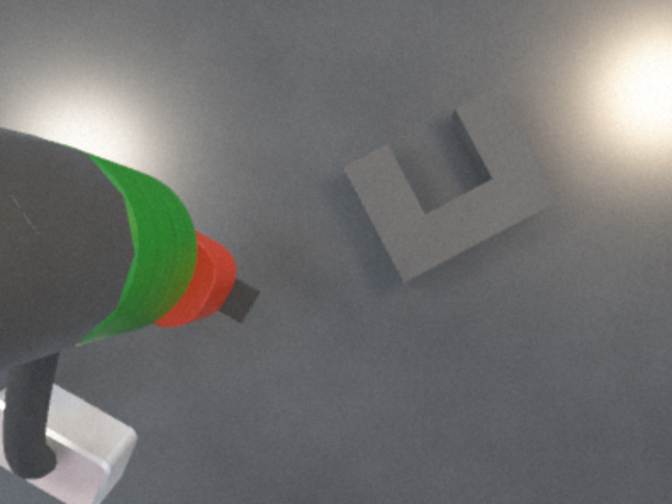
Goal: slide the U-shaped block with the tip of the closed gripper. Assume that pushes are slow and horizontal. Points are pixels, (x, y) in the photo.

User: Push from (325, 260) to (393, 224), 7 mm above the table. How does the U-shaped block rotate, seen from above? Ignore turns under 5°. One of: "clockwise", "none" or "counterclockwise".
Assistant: none

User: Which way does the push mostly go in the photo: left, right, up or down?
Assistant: right
